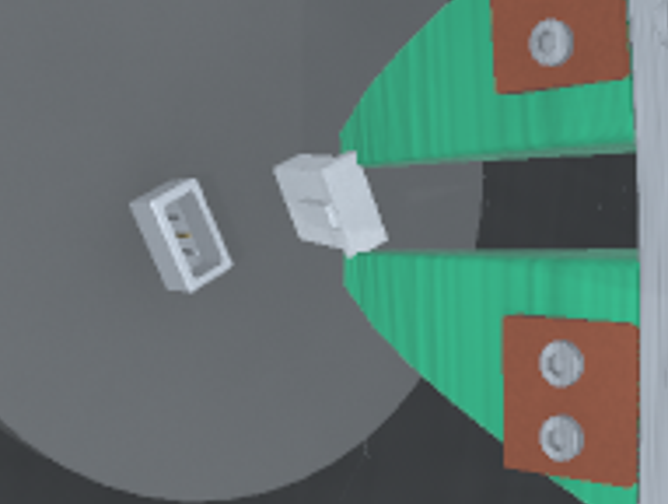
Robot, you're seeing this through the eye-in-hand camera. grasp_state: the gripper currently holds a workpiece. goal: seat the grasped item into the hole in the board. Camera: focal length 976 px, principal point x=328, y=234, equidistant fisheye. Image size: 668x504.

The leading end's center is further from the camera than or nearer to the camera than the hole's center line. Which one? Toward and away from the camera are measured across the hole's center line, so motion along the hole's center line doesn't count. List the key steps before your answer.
Leading end at x=300, y=196, hole at x=194, y=234
Gap along the axis ≈ 10.2 mm
Pushed straight in, it lands at x=261, y=199
Its miss has a component of 69.0 px further from the camera
Scale that way ≈ 5.42 px/mm
Offset = 69.0 / 5.42 = 12.7 mm
Answer: further
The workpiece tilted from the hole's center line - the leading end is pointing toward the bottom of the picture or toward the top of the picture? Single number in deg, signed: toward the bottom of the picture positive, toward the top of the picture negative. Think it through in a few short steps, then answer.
Leading end at x=300, y=196
10 mm back along its center line: x=334, y=202
If it were straight, that would be at x=343, y=194
The difference has a component of 7.8 px toward the bottom of the picture
At about 7.07 px/mm, that's 7.8 / 7.07 = 1.1 mm
Its tail end leans asin(1.1 / 10) = 6° that way, so its leading end points toward the top of the picture
Answer: -6
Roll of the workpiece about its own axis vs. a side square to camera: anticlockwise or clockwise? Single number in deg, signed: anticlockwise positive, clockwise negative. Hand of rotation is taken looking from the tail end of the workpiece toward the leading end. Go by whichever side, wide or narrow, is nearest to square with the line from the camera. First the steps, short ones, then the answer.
Across its leading end, its midline runs from x=286, y=160 to x=314, y=232
Square to the camera, that would run from x=307, y=157 to x=294, y=236
So it's rolled about 33° anticlockwise
Answer: 33
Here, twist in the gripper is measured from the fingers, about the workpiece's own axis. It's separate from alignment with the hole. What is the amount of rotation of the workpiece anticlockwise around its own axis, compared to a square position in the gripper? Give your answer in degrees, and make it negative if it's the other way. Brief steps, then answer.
Across its leading end, its midline runs from x=286, y=160 to x=314, y=232
Square in the fingers, that would run from x=301, y=156 to x=299, y=236
So it's rolled about 24° anticlockwise
Answer: 24
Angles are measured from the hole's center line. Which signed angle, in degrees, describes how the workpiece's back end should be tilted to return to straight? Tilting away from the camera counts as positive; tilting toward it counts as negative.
+8°
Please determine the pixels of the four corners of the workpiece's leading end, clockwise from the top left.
x=271, y=168, x=301, y=152, x=328, y=224, x=299, y=240
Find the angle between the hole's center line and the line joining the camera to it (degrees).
31
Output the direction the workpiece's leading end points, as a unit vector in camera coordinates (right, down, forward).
[-0.51, -0.11, 0.85]
